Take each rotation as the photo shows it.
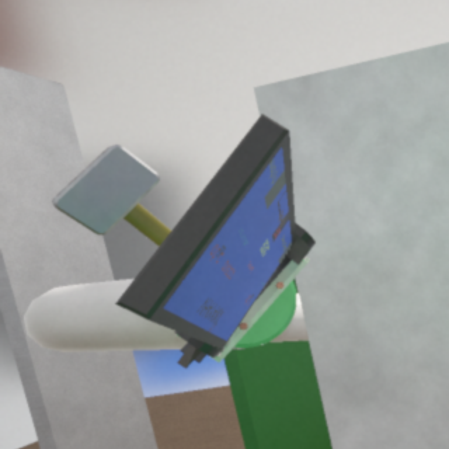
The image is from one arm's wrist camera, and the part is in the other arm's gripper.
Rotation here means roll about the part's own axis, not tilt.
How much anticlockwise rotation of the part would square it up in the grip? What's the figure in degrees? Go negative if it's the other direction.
-8

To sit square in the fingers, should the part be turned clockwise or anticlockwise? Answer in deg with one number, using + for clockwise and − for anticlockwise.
8
